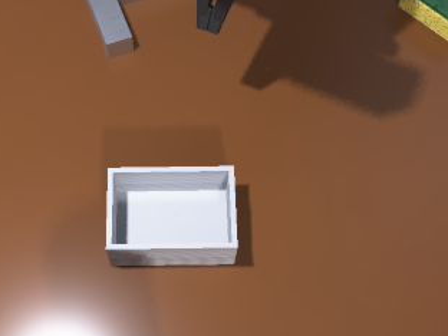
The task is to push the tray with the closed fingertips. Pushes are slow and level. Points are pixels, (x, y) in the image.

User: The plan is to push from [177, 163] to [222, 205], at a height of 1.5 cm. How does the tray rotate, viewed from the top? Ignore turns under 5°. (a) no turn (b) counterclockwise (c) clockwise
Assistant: c
